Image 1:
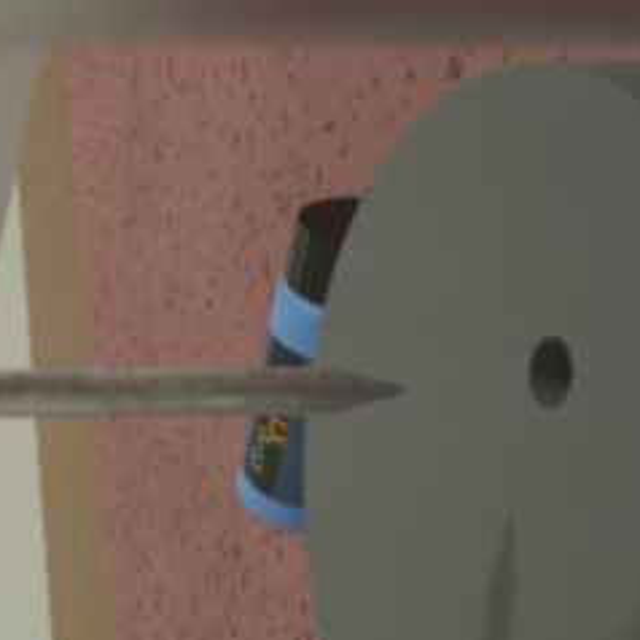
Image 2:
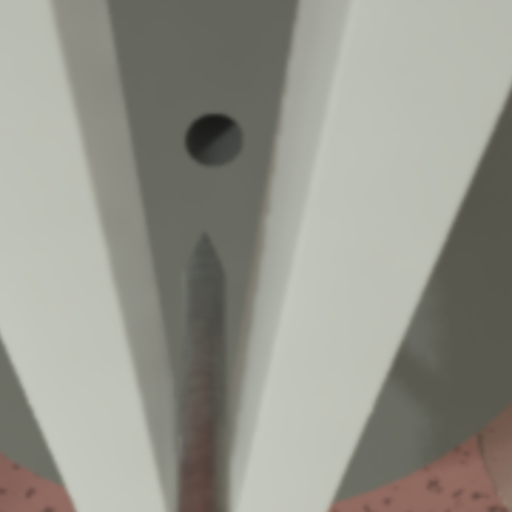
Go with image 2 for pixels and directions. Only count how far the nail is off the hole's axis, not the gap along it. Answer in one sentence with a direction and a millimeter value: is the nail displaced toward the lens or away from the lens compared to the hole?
It is displaced 4 mm away from the lens.

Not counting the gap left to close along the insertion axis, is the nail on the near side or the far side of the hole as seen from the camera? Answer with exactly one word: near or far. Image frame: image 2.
far

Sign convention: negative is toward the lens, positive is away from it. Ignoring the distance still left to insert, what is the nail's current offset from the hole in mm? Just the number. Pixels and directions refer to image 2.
4

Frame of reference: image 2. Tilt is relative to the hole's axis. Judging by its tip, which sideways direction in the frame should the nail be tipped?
Left

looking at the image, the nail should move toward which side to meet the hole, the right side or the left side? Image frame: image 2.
the right side

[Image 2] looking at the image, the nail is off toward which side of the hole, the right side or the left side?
the left side
